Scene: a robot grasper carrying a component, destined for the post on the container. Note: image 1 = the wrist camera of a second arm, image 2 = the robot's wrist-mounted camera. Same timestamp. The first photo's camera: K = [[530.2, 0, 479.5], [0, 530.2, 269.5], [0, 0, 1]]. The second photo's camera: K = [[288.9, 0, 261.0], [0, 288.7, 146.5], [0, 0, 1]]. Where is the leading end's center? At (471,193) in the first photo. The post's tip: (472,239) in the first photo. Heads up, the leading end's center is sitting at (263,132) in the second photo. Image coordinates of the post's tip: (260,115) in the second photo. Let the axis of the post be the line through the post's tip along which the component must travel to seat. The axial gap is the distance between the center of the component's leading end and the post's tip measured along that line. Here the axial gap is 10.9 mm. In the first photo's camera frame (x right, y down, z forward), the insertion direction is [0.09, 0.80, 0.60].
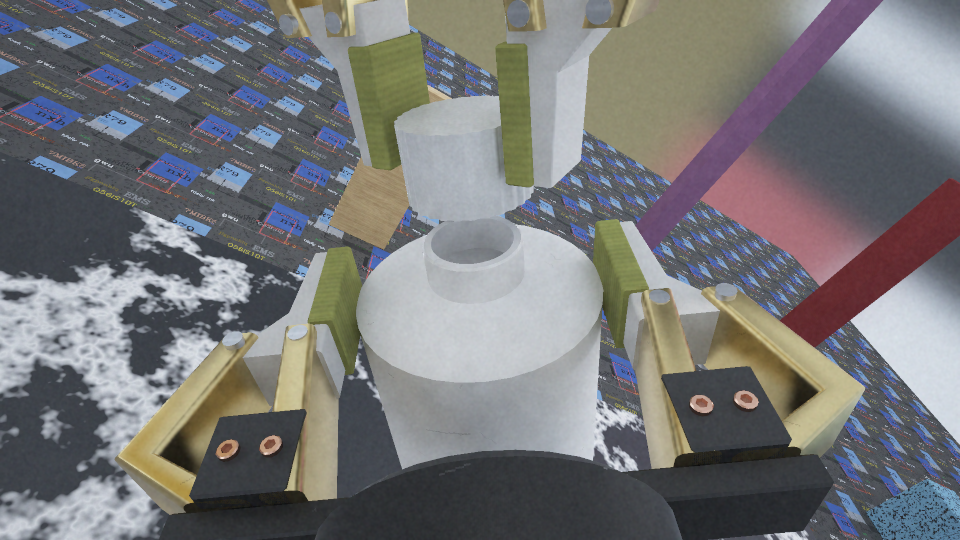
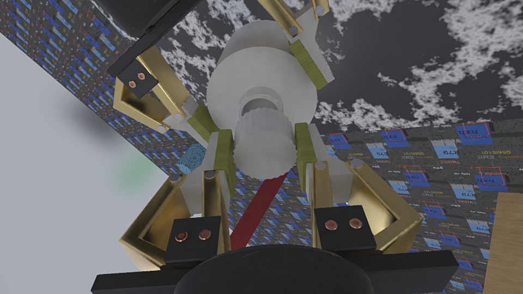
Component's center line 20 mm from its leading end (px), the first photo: (461,116)
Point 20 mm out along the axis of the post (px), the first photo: (464,170)
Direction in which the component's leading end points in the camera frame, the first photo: [0.10, 0.85, 0.52]
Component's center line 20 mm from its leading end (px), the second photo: (265,155)
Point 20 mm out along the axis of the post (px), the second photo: (258,133)
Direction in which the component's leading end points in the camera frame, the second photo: [-0.03, -0.62, 0.78]
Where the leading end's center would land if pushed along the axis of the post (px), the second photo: (264,122)
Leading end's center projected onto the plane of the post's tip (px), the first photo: (475,228)

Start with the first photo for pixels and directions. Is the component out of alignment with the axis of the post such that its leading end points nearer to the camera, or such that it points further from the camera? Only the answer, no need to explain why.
Nearer

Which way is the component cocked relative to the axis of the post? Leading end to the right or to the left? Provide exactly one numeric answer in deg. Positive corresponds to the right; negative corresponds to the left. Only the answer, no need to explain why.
0

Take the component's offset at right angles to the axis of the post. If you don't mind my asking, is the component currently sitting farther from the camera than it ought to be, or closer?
farther

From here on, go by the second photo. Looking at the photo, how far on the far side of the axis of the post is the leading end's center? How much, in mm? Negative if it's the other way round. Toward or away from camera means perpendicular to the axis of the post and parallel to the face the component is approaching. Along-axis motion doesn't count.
4.6
